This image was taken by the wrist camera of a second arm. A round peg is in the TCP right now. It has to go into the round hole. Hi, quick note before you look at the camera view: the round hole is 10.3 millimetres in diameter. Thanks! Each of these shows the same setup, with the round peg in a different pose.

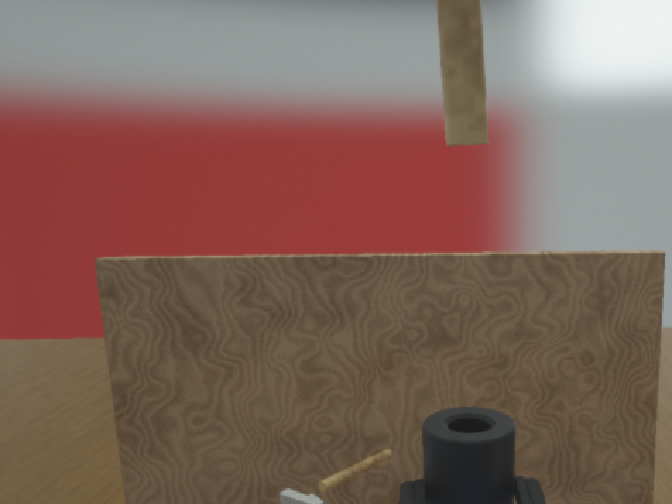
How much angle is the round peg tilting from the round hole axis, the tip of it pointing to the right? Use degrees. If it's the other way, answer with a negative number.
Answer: 4
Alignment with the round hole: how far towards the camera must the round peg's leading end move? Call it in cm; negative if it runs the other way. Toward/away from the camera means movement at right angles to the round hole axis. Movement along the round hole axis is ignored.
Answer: -1.2
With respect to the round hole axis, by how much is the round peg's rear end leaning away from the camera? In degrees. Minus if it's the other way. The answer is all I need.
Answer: 0
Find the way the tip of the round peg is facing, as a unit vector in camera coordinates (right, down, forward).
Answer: [0.06, 0.98, 0.20]

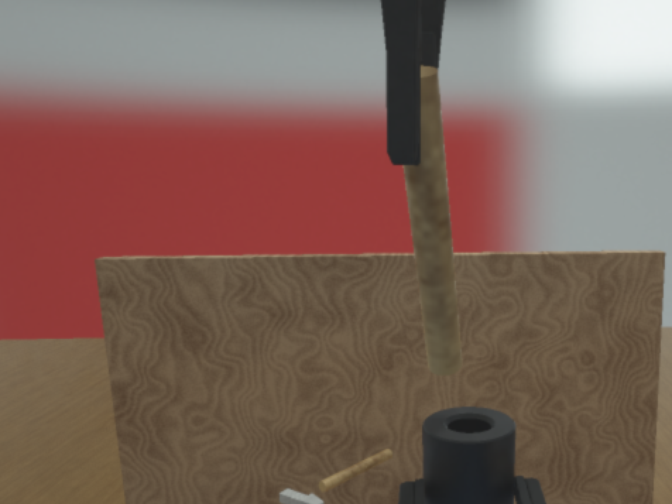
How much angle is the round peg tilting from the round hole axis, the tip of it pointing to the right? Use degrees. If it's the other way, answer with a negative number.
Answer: 4
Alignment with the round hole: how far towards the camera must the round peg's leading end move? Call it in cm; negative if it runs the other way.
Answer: 0.9
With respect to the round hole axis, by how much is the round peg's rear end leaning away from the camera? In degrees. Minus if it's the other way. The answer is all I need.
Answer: -24
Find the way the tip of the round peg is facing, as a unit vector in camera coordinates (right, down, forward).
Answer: [0.04, 0.82, 0.57]

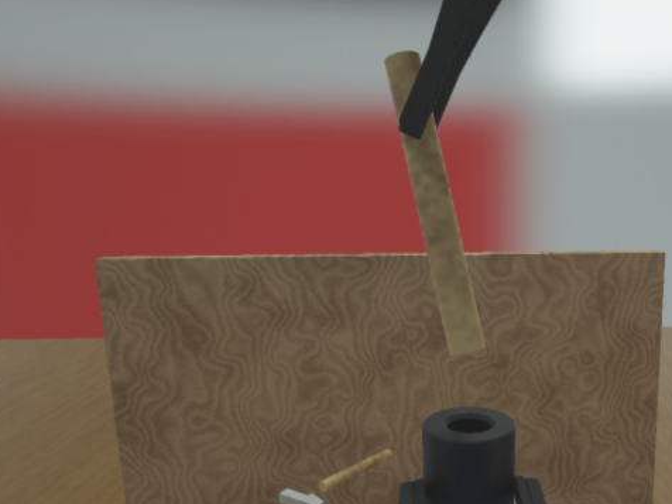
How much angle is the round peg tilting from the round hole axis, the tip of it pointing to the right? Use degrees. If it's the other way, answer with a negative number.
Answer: 13
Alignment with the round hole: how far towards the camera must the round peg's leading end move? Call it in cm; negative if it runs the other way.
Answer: 0.2
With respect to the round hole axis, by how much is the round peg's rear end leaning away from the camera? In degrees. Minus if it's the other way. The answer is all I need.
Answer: 11
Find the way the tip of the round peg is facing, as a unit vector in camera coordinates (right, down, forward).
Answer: [0.22, 0.98, 0.01]

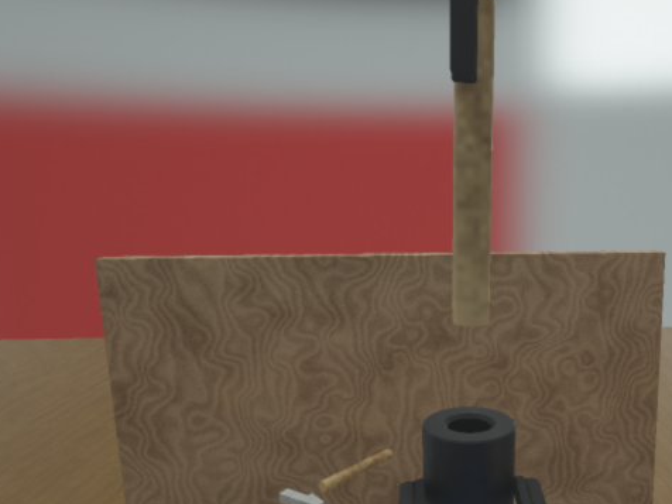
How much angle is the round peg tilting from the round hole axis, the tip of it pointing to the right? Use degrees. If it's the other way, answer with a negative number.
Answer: 0
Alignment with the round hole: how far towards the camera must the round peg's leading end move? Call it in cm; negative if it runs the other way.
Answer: 0.0
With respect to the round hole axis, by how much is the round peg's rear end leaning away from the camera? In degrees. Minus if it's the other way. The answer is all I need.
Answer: 0
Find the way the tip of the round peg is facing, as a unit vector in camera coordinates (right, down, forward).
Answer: [-0.02, 0.98, 0.19]
